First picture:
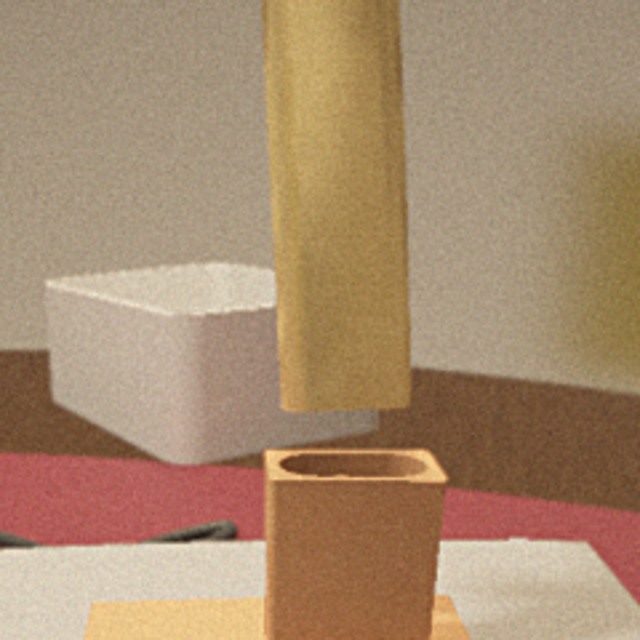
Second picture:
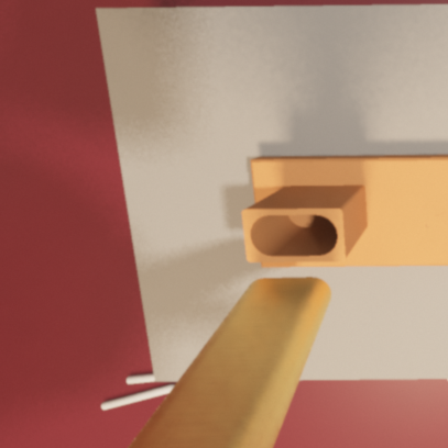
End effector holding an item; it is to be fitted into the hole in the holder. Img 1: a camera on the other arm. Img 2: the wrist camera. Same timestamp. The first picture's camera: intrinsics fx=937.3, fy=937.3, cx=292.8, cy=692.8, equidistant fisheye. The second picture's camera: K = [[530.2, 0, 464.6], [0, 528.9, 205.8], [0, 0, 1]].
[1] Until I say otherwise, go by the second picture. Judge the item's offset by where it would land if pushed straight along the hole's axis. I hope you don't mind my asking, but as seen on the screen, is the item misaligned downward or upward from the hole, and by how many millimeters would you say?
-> Downward, 14.3 mm

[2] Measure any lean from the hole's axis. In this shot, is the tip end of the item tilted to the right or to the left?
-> It's tilted to the left.

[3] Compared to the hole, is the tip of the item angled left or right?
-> Left.

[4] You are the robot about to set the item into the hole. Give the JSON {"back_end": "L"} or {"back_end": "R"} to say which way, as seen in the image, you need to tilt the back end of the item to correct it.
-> {"back_end": "L"}

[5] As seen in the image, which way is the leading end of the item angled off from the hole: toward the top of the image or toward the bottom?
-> top

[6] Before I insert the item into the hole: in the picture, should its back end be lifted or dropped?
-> Lifted
